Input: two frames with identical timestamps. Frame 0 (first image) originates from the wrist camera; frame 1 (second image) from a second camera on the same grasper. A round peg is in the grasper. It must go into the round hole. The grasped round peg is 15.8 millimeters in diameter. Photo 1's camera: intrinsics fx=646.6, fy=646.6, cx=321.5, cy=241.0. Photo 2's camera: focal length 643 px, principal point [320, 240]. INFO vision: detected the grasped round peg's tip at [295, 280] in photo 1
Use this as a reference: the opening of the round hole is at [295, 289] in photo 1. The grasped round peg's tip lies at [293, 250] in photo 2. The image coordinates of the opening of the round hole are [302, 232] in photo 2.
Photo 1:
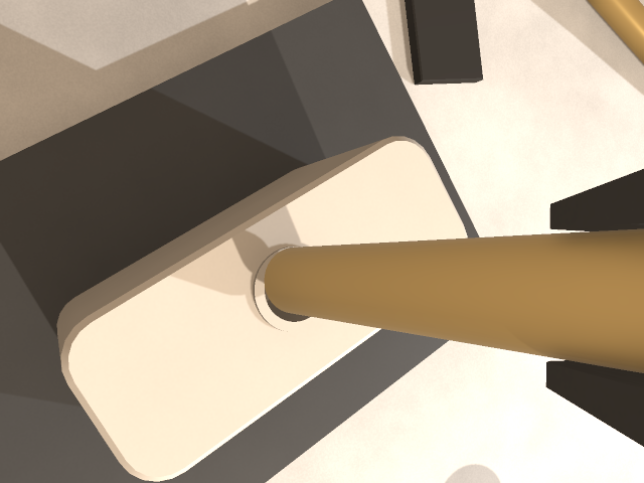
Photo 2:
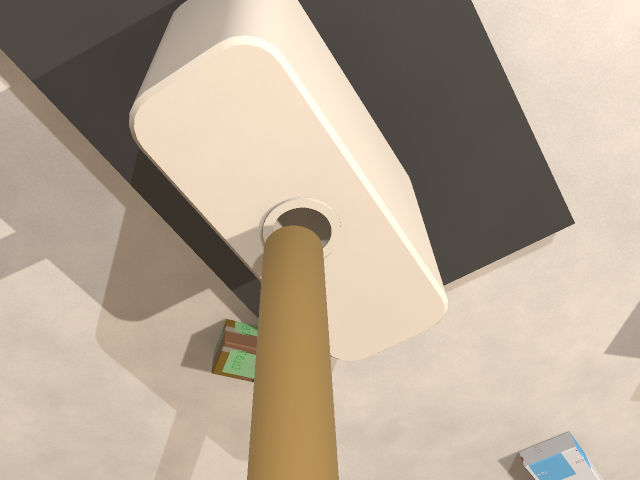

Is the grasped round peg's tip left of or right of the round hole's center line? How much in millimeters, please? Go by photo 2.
2.5 mm left
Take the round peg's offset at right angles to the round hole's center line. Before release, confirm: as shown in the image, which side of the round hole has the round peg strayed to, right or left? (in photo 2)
Left
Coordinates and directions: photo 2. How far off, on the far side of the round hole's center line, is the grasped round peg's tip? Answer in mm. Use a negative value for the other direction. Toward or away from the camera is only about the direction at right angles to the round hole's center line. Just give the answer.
2.2
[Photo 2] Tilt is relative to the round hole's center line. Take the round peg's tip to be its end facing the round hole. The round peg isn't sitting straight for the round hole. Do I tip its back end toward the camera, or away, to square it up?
Away
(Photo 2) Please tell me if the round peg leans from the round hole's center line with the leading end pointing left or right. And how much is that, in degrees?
0.8° right
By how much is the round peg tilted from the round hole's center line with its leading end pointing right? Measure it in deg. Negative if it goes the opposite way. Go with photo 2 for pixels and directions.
0.8
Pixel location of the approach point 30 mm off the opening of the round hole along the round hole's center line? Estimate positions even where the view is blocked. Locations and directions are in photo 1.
[347, 296]
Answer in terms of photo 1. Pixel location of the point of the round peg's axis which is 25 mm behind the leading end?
[345, 283]
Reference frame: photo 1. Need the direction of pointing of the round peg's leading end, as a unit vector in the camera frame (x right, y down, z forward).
[-0.45, 0.03, 0.89]
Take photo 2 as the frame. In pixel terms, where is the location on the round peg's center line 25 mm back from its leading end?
[293, 309]
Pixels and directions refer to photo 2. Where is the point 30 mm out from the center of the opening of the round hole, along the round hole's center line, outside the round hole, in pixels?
[305, 307]
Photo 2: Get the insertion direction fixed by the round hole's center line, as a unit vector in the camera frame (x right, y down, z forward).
[-0.05, -0.59, 0.80]
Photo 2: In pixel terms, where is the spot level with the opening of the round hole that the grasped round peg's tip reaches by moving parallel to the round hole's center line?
[293, 239]
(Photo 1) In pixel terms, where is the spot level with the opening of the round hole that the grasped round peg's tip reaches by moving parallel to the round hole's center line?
[287, 279]
